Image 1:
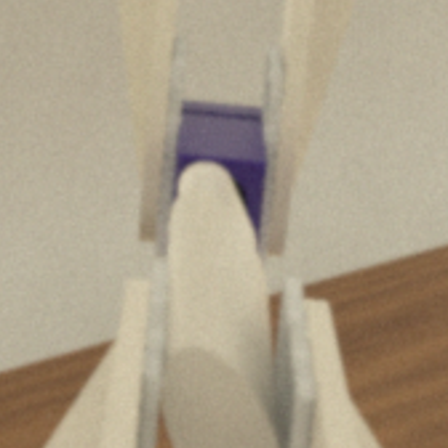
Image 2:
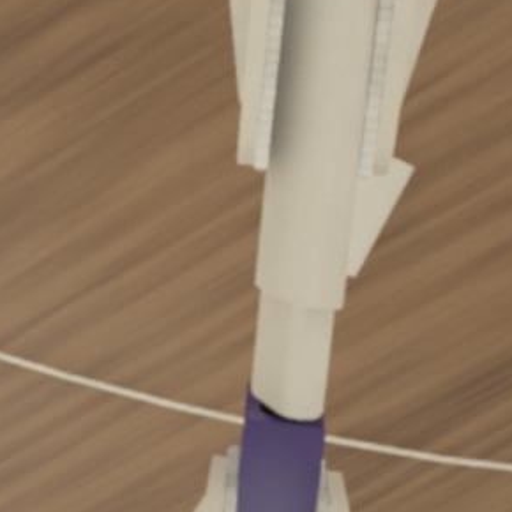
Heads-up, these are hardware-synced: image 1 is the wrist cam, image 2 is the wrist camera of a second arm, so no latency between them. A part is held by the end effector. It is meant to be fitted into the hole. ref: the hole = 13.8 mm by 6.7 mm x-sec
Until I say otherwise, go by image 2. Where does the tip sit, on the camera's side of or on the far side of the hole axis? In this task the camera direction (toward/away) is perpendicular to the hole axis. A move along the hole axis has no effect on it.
camera's side

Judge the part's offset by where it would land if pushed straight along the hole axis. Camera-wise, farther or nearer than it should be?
Nearer

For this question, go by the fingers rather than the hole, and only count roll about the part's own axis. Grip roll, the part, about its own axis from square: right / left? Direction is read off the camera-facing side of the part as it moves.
right

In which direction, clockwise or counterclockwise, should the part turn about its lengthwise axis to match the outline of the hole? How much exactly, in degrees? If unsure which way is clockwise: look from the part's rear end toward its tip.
clockwise, 27°

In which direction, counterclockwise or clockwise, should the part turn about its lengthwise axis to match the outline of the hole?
clockwise
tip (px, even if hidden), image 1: (217, 212)
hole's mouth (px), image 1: (215, 228)
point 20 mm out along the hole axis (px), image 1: (215, 296)
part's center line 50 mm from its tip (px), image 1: (221, 412)
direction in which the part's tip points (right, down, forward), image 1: [0.19, -0.24, 0.95]
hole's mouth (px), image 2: (284, 403)
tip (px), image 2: (285, 403)
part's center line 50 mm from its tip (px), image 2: (325, 27)
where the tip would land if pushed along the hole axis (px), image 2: (284, 409)
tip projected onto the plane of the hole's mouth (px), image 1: (217, 209)
